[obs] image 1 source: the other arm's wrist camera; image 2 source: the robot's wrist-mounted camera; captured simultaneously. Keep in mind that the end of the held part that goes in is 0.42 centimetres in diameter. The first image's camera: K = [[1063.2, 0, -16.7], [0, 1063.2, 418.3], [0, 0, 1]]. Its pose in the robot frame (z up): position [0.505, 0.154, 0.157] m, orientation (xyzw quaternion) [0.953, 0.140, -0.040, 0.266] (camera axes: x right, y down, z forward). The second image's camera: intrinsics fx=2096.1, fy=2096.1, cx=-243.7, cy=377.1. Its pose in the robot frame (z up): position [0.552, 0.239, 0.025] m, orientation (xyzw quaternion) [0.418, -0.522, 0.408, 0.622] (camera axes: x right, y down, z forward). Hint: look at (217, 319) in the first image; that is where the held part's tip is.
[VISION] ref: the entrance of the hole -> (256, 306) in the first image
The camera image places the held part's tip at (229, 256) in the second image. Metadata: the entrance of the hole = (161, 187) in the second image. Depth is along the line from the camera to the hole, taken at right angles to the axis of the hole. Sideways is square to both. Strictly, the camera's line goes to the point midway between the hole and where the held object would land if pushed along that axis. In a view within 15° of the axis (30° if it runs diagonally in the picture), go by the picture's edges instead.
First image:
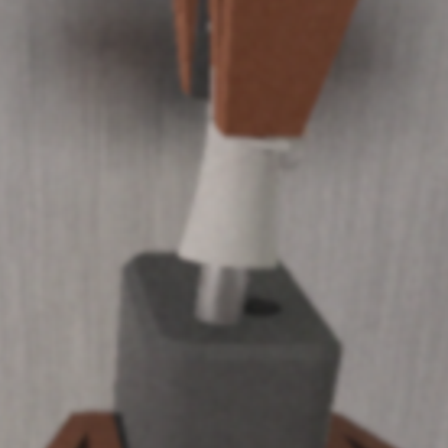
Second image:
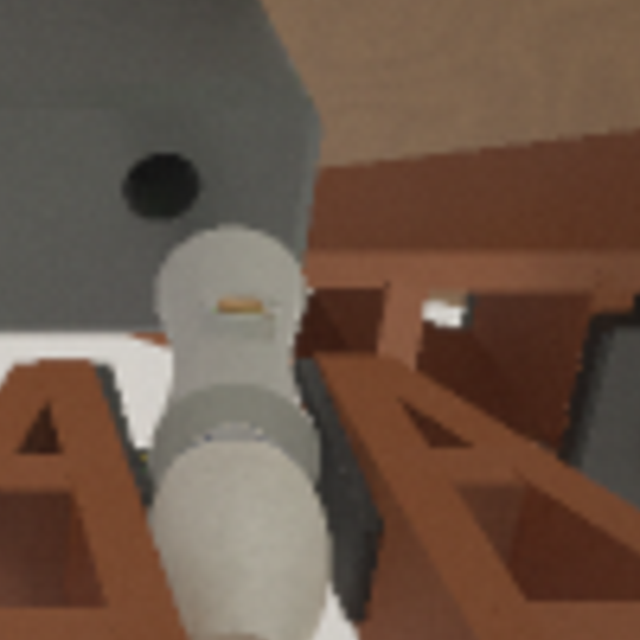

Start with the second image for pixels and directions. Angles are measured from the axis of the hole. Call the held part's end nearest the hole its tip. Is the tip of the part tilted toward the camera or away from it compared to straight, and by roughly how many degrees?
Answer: Away from the camera, 9°
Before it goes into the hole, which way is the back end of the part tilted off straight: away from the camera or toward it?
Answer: The back end is tilted 9° toward the camera.
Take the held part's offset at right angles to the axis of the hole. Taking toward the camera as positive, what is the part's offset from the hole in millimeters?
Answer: -5.9 mm
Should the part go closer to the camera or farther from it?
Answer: Closer
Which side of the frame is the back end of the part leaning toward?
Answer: Left
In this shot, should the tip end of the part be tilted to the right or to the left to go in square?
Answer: It should be tilted to the left.
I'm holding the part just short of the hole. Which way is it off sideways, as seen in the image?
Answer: Right.
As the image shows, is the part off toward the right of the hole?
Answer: Yes
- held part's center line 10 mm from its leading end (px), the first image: (234, 208)
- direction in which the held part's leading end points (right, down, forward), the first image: [-0.09, 0.95, 0.30]
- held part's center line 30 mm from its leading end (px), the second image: (235, 508)
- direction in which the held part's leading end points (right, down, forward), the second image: [0.19, -0.46, 0.87]
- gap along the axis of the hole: 0.6 mm
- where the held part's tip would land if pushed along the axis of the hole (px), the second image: (227, 252)
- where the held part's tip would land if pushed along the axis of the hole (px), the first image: (217, 325)
